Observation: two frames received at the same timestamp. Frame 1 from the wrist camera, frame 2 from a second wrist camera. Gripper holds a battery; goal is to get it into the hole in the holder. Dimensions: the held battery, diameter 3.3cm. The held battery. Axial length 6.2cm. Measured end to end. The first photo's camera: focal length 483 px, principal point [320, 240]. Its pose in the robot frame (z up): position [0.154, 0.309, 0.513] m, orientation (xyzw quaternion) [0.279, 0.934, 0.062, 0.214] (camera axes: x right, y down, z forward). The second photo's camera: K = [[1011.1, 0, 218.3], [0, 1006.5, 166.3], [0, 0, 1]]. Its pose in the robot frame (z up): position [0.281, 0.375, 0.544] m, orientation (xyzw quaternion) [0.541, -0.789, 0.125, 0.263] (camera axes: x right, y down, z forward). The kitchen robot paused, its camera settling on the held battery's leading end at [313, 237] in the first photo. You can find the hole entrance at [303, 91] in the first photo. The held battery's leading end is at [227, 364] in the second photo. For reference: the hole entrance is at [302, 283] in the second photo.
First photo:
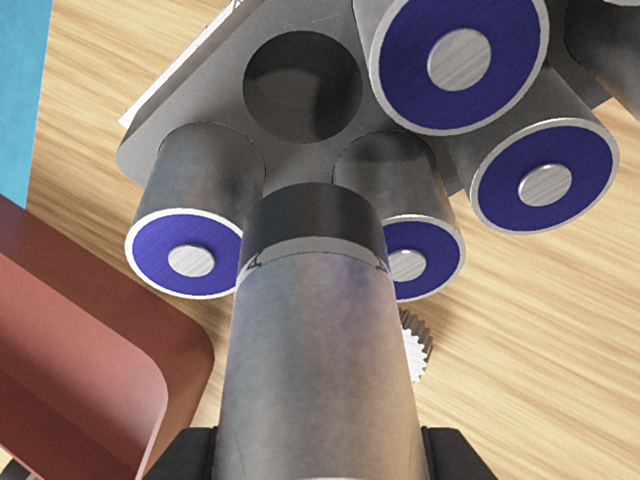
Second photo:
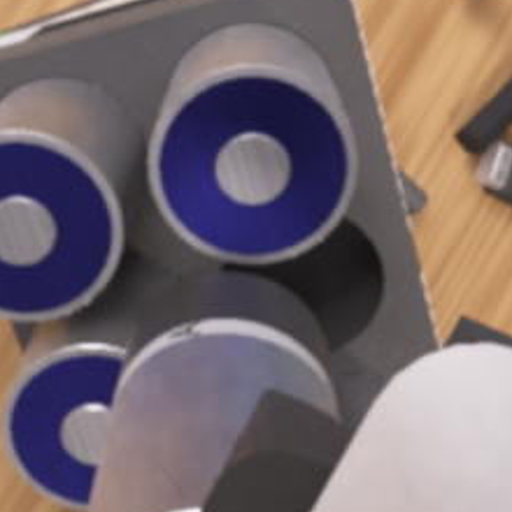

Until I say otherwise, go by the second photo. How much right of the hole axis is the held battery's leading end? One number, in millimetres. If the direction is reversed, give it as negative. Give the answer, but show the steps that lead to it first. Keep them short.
Tip at [227, 364], hole at [302, 283]
Gap along the axis ≈ 43.4 mm
Pushed straight in, it lands at [230, 260]
Its miss has a component of 70.1 px left
Scale that way ≈ 4.91 px/mm
Offset = 70.1 / 4.91 = 14.3 mm
=> -14.3

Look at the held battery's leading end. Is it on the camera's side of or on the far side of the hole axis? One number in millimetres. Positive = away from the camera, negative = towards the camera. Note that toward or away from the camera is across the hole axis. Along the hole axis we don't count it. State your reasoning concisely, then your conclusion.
The second photo: tip at [227, 364], hole at [302, 283]
The first photo: tip at [313, 237], hole at [303, 91]
Let g be the gap along the axis, d the offset away from the second photo's camera, and s the offset to the right in the second photo
s ≈ -14.3 mm
In the second photo it looks 11.4 mm out along the axis: 0.41 g + 0.91 d + 0.08 s = 11.4
In the first photo it looks 32.9 mm out along the axis: 0.44 g - 0.44 d - 0.78 s = 32.9
Solving: g = 43.6 mm, d = -5.8 mm
=> -5.8

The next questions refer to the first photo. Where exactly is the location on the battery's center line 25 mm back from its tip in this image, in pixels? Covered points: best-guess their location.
[315, 323]

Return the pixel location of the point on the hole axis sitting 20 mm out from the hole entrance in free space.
[303, 129]

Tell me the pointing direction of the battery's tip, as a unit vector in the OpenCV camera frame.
[-0.03, -0.69, 0.73]

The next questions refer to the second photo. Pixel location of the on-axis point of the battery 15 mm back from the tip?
[225, 412]

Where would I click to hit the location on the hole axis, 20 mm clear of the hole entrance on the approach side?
[307, 327]

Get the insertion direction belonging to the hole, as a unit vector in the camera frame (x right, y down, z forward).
[0.02, -0.30, 0.95]

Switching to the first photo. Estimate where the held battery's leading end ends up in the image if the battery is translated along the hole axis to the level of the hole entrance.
[310, 139]

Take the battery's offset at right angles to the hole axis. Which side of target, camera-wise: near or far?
Far.
